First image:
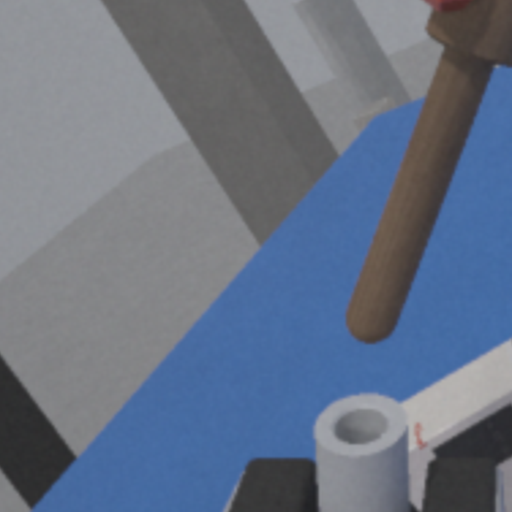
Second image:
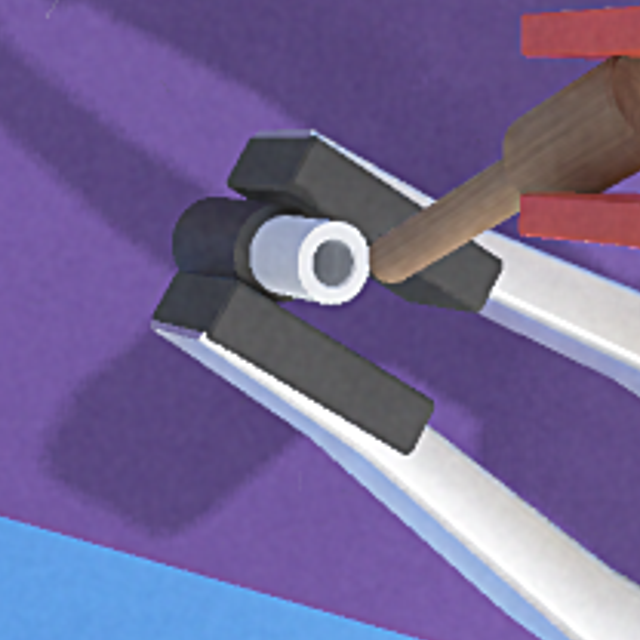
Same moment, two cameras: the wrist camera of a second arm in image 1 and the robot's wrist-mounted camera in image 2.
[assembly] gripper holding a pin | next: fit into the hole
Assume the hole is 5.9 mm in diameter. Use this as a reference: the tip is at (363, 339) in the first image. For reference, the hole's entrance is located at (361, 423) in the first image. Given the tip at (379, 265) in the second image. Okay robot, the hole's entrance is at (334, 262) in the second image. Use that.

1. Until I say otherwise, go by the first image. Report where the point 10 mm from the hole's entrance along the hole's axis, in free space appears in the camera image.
(358, 346)
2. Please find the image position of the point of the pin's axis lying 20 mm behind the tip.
(426, 170)
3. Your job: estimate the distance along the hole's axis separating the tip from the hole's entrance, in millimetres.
10.8
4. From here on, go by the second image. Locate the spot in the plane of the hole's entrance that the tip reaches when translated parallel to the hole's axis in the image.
(335, 258)
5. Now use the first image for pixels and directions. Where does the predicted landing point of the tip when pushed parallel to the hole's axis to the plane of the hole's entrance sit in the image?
(366, 423)
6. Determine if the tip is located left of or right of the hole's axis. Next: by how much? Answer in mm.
0.6 mm right
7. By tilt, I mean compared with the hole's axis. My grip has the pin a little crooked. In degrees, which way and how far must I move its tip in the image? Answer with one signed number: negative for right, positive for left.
-21°
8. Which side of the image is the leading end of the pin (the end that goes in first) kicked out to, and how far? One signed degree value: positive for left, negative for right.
21°
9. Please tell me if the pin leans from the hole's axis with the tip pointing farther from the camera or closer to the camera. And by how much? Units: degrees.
6° closer
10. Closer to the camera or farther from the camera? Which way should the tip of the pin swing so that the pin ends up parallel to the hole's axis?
farther
